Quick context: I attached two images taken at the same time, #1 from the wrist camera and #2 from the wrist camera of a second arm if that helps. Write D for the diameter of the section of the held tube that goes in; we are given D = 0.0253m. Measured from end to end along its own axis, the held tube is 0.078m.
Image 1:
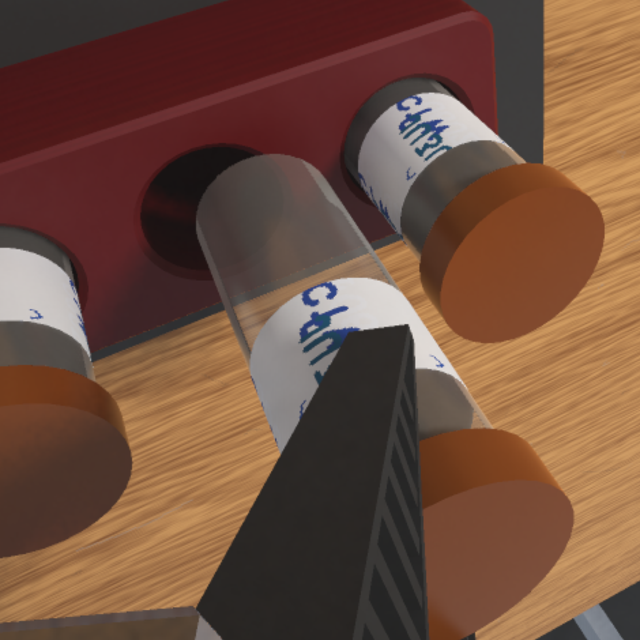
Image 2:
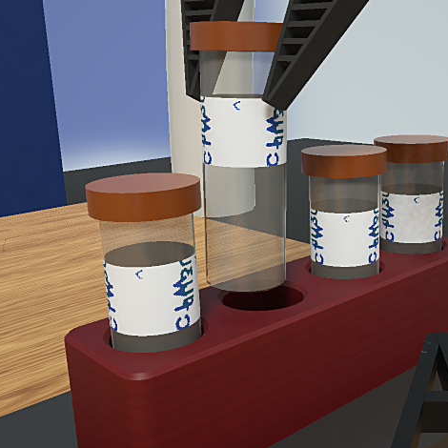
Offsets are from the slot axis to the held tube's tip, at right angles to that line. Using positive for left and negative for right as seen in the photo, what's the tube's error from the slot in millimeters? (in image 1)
-7.9 mm
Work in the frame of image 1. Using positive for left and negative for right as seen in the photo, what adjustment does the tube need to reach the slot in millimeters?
+7.9 mm
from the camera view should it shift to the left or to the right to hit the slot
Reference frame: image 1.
to the left
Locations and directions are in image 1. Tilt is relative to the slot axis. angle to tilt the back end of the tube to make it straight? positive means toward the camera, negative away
-2°
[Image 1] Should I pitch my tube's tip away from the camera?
No.
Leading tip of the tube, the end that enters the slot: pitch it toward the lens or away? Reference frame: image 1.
Toward the lens
